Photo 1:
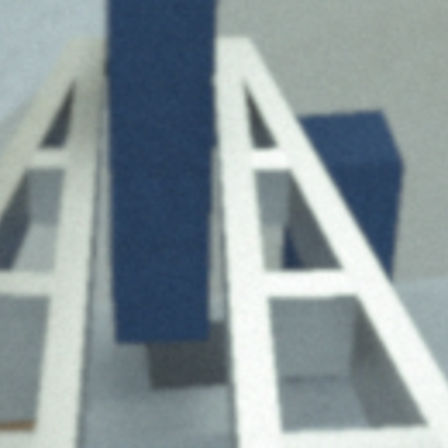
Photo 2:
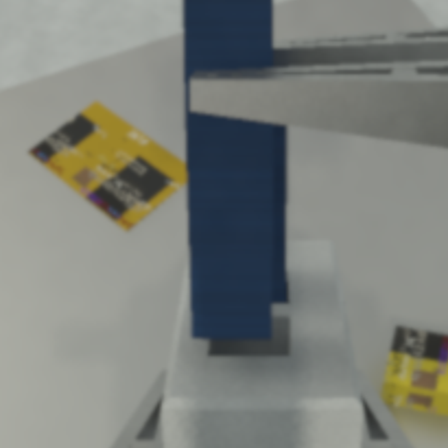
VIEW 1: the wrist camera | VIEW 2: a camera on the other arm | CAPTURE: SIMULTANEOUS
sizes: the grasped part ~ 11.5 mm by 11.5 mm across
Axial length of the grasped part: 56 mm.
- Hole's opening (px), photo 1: [196, 354]
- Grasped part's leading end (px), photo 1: [158, 315]
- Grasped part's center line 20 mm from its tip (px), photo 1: [158, 192]
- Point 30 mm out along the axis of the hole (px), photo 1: [200, 169]
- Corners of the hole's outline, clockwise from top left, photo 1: [142, 324], [239, 318], [252, 383], [150, 390]
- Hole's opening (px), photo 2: [250, 335]
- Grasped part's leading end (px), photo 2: [233, 321]
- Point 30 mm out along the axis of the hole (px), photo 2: [249, 153]
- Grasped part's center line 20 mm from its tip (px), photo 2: [231, 197]
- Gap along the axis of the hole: 5.0 mm
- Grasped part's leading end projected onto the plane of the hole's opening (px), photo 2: [233, 350]
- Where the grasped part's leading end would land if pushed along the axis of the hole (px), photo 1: [158, 343]
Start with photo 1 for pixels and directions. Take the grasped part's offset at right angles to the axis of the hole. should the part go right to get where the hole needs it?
yes
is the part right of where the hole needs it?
no
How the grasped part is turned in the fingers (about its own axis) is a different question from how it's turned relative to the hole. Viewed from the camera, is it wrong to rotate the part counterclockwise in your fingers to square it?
Yes
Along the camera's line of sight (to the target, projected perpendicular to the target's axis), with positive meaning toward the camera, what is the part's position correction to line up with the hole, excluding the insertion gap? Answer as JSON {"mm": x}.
{"mm": 2.0}
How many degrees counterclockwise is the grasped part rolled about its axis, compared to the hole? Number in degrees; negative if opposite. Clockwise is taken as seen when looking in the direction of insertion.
0
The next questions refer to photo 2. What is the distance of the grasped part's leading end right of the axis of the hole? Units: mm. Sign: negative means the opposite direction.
-2.6
